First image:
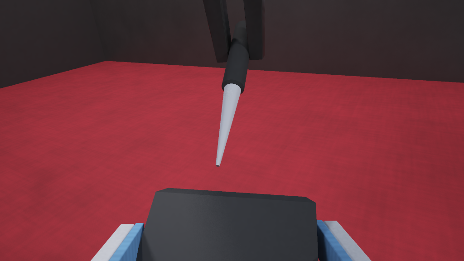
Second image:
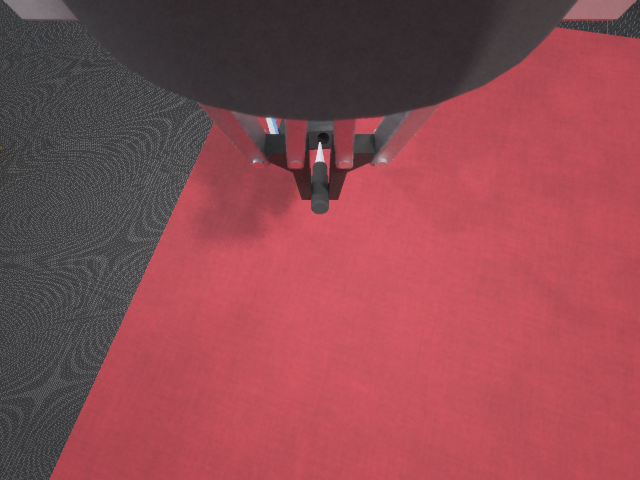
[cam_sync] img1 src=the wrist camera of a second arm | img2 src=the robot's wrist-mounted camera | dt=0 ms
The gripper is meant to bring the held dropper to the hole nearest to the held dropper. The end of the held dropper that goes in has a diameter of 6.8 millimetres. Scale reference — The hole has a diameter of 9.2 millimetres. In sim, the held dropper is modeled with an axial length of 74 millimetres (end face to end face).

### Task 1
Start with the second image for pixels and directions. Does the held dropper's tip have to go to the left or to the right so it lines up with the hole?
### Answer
right
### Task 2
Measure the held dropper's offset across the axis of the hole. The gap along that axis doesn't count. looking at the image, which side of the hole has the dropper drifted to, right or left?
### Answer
left
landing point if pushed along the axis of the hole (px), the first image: [212, 195]
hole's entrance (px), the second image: [323, 138]
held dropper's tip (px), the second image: [319, 142]
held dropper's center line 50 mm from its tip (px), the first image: [237, 62]
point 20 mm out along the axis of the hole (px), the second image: [323, 151]
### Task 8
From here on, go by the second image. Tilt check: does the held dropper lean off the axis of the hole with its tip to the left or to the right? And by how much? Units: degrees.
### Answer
right, 1 degree
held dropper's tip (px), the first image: [217, 165]
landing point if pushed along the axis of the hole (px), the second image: [319, 136]
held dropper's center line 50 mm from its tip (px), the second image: [319, 181]
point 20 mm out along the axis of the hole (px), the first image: [215, 143]
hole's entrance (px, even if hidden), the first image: [205, 197]
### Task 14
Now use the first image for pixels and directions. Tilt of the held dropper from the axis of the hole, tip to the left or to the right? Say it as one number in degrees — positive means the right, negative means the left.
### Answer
-1
